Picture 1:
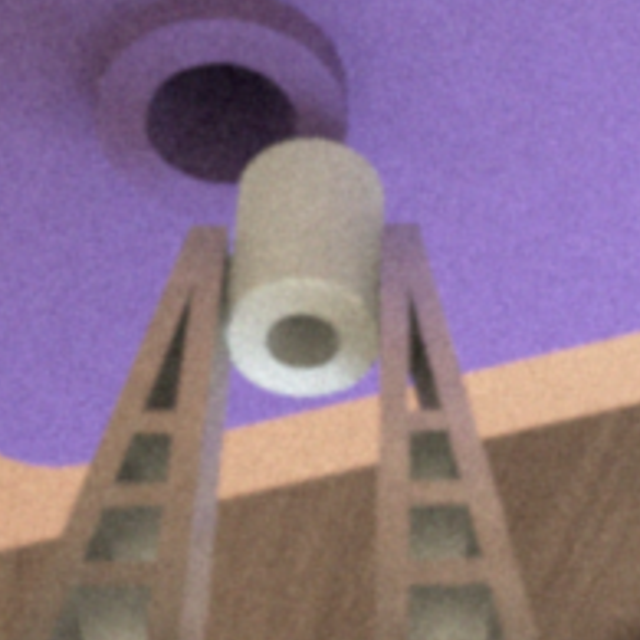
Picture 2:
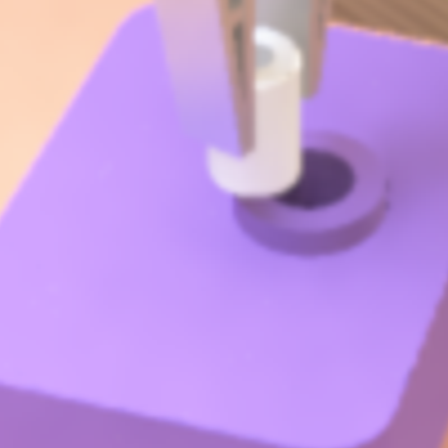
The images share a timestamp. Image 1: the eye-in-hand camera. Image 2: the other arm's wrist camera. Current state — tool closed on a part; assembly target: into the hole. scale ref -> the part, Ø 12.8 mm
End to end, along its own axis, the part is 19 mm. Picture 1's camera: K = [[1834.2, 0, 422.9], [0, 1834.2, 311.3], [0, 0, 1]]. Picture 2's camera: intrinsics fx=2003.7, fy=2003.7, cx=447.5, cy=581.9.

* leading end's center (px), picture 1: [311, 197]
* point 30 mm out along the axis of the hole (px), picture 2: [303, 3]
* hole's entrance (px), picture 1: [221, 124]
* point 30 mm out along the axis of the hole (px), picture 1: [203, 360]
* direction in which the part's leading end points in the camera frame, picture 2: [-0.06, 0.63, 0.77]
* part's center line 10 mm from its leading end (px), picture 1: [307, 271]
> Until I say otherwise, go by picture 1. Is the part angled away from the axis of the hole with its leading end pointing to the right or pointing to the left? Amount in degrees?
right, 2°
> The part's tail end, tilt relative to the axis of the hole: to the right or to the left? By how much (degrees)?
left, 2°
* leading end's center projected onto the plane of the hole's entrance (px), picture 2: [256, 199]
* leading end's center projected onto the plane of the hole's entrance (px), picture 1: [312, 154]
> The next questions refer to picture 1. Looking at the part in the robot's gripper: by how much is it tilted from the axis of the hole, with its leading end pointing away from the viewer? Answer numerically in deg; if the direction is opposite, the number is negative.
1
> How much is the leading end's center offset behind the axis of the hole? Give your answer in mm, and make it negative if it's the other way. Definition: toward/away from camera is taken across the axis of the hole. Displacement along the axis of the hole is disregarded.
2.9
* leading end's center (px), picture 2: [254, 166]
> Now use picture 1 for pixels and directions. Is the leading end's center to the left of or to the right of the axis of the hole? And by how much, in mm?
right, 8.3 mm
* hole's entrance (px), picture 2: [308, 178]
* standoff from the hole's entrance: 6.1 mm
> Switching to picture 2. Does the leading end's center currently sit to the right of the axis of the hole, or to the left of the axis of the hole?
left
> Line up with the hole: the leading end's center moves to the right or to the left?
right
